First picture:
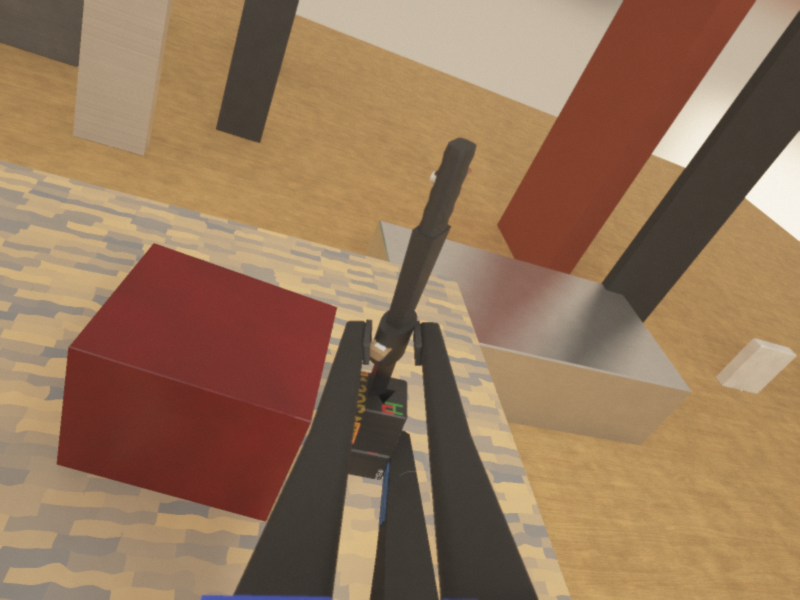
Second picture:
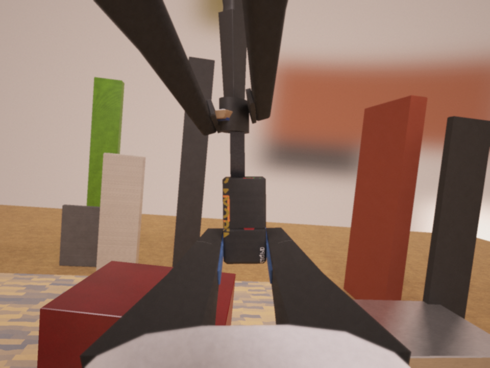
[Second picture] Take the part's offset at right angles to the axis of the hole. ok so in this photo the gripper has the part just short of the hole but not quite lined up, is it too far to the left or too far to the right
too far to the left
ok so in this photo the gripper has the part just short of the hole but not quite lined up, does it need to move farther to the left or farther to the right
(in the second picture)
farther to the right
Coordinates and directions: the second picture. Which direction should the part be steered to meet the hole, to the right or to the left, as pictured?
It should be steered to the right.
